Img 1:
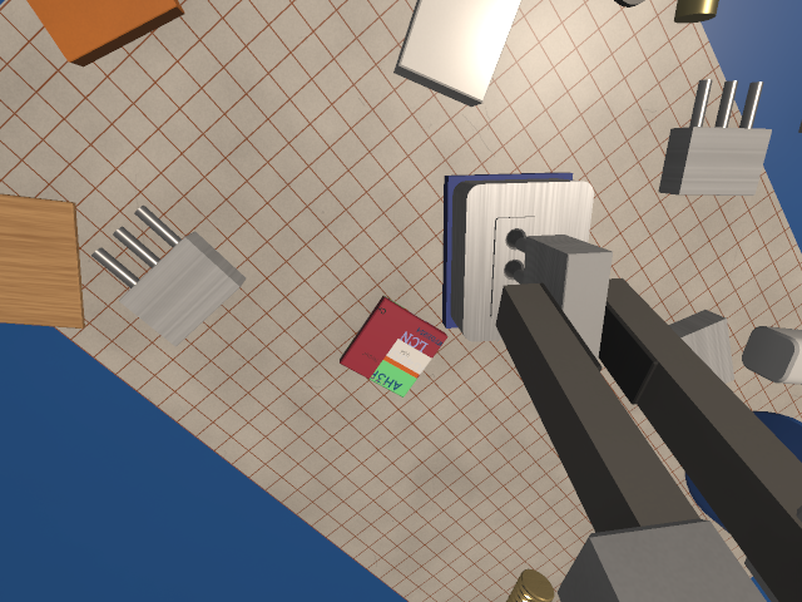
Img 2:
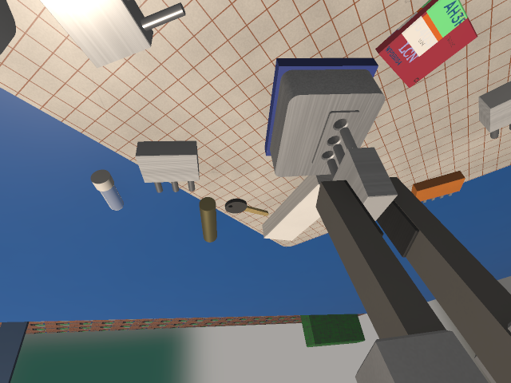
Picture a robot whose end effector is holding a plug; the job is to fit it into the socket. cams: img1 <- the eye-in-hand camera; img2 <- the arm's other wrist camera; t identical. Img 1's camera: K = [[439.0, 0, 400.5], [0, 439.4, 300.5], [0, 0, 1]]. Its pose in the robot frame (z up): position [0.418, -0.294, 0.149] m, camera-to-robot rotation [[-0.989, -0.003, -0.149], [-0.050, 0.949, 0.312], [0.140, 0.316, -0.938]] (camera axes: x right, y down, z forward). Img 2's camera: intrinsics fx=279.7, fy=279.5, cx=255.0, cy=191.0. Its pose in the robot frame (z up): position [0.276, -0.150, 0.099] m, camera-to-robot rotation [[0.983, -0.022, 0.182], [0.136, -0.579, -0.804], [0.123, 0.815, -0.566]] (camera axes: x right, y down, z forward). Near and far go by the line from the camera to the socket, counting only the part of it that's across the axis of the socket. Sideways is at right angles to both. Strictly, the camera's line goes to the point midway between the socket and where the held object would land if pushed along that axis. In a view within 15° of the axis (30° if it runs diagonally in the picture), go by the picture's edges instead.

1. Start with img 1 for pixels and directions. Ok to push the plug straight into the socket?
Not yet. Shift the plug 1 mm up in the image. Then push it straight in.
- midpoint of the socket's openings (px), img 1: (513, 269)
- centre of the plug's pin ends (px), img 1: (519, 275)
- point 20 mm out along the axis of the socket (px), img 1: (536, 284)
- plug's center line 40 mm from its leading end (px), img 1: (573, 311)
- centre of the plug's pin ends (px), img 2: (337, 146)
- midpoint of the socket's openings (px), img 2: (334, 141)
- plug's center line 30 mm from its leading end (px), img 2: (354, 191)
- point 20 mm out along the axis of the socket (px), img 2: (344, 168)
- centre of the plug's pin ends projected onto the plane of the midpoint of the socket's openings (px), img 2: (334, 140)
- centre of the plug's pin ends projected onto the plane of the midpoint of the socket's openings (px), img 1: (513, 271)
